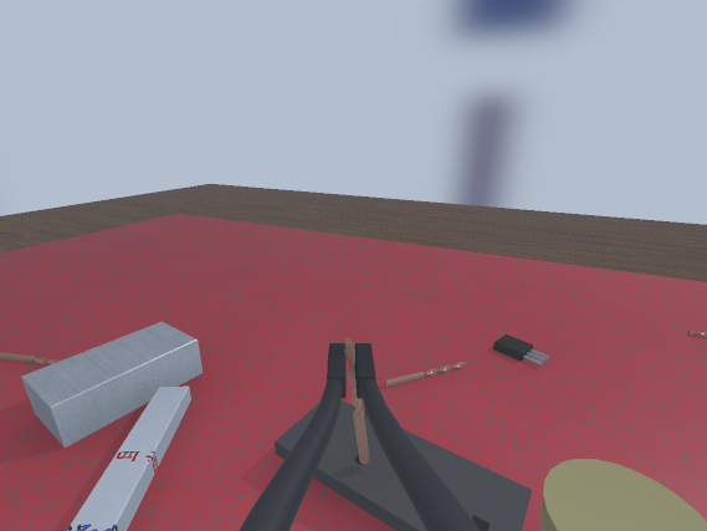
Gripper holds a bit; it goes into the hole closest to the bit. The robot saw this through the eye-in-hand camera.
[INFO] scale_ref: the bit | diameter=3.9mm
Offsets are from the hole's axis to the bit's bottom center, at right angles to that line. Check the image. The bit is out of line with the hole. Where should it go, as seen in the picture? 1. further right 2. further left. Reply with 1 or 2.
2
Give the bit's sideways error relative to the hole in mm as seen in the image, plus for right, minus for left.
+1.7 mm
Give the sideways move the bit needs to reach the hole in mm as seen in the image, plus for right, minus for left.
-1.7 mm
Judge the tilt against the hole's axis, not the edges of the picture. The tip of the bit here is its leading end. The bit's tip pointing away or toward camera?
away
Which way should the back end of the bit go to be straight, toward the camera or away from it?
Away from the camera, by 3.7°.
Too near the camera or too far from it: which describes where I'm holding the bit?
Too near the camera.
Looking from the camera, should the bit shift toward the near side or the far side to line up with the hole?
Far side
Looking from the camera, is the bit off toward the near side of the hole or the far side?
Near side
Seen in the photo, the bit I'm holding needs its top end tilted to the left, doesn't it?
No
